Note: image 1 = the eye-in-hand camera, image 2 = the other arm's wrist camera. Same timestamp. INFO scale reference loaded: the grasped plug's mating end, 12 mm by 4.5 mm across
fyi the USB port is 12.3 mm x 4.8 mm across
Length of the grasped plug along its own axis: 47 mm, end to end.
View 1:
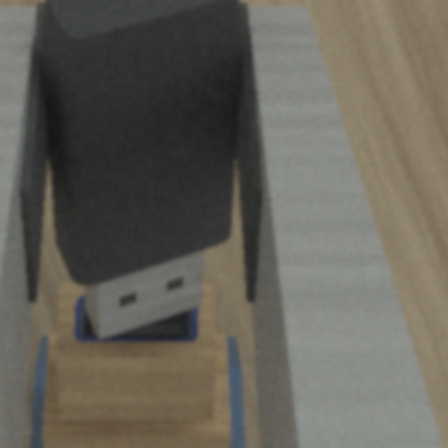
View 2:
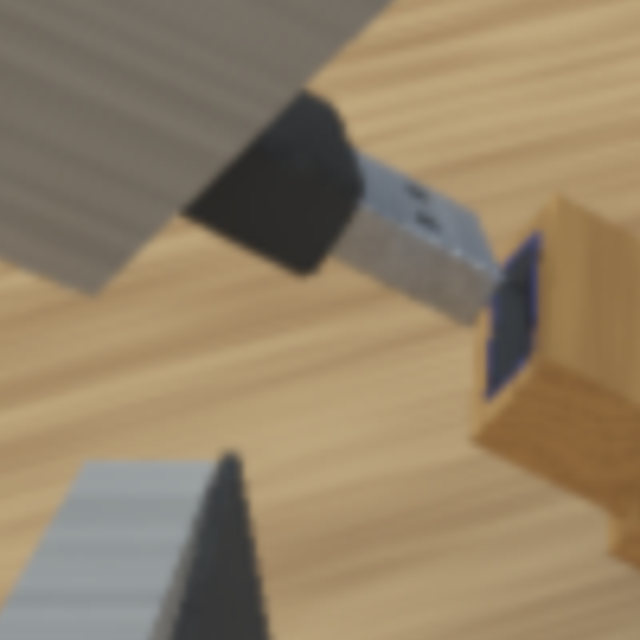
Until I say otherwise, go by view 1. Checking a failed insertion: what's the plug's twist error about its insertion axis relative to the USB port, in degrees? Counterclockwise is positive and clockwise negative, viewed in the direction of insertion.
21.6°
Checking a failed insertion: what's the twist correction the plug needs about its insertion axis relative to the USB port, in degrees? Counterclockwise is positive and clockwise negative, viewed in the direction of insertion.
-21.6°
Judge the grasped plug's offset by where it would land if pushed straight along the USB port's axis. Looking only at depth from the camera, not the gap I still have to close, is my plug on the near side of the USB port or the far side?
It's on the near side.
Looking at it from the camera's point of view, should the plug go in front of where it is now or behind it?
behind
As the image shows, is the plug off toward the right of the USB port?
Yes
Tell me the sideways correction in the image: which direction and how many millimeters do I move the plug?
Left, 0.8 mm
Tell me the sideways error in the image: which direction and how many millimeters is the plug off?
Right, 0.8 mm
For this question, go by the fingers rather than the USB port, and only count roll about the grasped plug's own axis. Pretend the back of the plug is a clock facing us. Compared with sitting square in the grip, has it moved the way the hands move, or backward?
It has moved backward, 21.6°.
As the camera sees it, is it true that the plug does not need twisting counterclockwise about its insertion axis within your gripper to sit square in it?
Yes
